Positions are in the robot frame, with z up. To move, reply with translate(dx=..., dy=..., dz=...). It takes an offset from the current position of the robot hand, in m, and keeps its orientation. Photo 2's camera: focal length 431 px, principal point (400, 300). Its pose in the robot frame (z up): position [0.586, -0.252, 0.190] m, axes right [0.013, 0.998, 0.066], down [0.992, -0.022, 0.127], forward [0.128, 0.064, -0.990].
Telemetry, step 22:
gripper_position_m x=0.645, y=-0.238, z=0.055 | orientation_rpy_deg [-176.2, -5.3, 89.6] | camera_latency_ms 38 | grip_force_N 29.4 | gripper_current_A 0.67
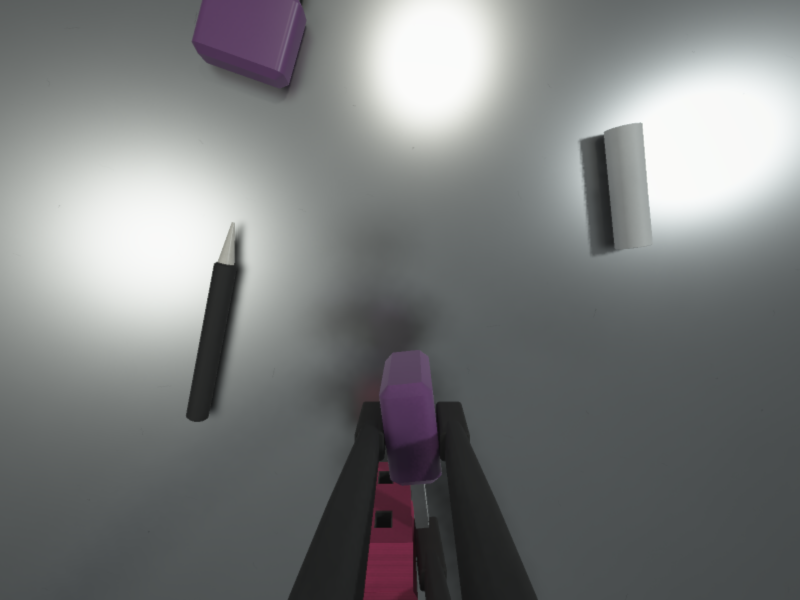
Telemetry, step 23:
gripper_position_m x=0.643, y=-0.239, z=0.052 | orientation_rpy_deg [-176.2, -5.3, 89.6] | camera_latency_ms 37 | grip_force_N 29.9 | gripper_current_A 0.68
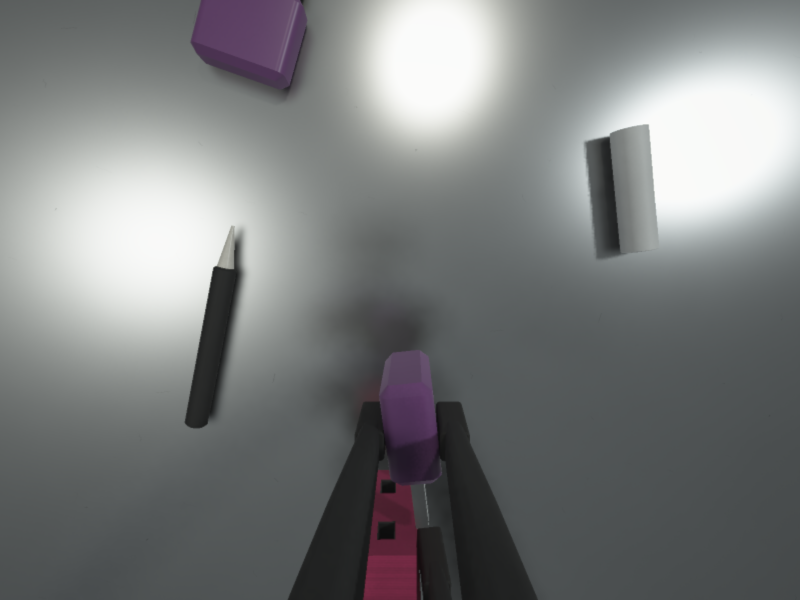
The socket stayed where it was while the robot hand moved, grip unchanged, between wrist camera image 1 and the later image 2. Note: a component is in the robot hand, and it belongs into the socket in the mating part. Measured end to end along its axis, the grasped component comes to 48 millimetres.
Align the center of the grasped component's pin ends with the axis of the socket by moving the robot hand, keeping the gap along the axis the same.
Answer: translate(dx=0.000, dy=-0.012, dz=0.000)
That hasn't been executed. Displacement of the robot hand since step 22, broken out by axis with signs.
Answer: x=-0.002, y=-0.001, z=-0.003
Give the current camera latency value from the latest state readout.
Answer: 37 ms
